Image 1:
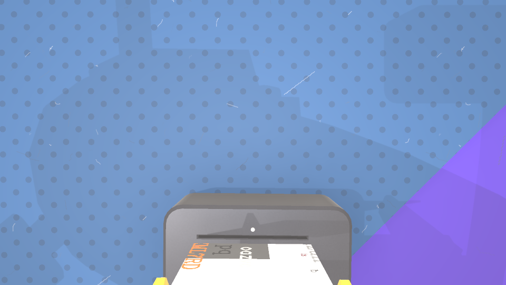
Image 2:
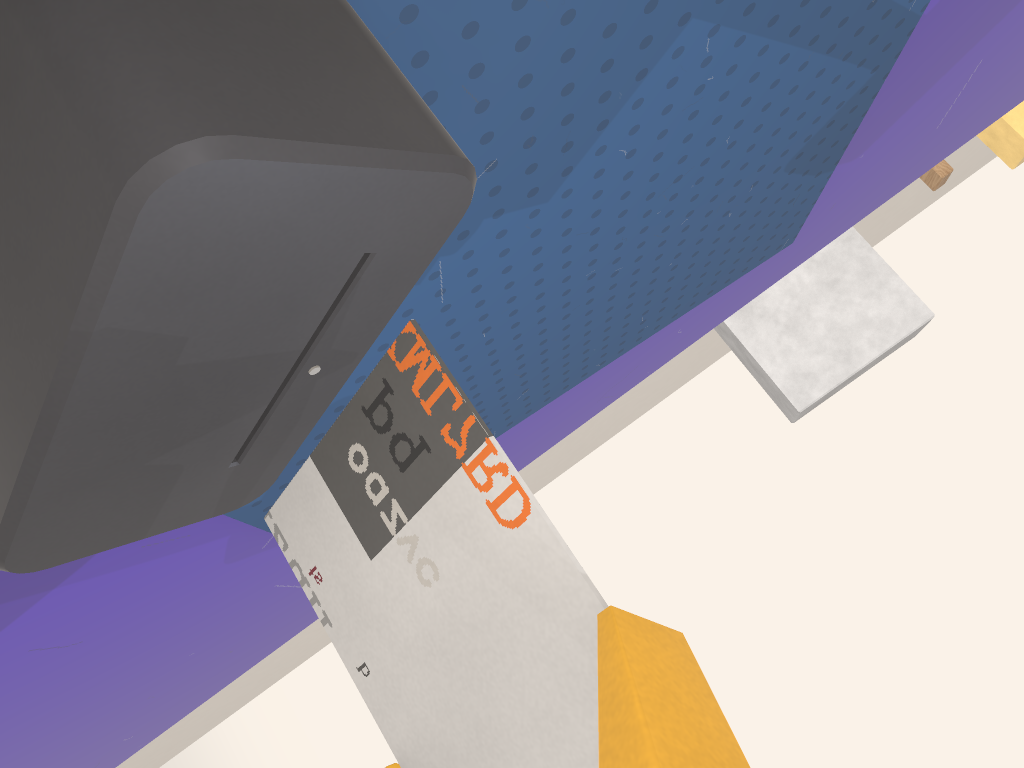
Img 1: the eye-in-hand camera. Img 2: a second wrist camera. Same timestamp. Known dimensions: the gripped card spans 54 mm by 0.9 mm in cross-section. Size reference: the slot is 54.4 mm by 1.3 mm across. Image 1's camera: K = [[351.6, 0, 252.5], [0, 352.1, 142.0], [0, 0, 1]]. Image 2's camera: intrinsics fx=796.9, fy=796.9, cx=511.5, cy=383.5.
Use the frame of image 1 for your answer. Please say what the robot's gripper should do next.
It's lined up and straight, so slide it straight in.

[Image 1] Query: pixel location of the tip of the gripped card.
(252, 244)

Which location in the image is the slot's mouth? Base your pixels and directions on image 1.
(252, 237)

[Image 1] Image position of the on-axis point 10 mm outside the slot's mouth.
(252, 243)

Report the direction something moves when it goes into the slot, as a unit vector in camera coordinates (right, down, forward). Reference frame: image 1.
[0.00, -0.02, 1.00]

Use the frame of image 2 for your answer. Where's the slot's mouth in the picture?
(293, 372)

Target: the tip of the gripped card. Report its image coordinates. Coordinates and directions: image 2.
(329, 430)

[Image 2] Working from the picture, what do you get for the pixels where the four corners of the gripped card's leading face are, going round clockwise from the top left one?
(404, 325), (409, 324), (270, 511), (266, 513)

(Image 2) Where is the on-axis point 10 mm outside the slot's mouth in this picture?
(323, 422)

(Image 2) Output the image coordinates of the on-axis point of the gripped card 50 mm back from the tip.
(502, 717)

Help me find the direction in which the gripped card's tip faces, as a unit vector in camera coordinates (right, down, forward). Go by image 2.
[-0.55, -0.78, 0.29]

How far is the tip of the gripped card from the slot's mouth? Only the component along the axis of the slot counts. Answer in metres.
0.0117 m

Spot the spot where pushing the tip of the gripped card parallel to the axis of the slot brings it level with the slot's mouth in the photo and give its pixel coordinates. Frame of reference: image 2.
(294, 372)

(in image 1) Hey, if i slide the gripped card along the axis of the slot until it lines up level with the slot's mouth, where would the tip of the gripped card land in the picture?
(252, 237)
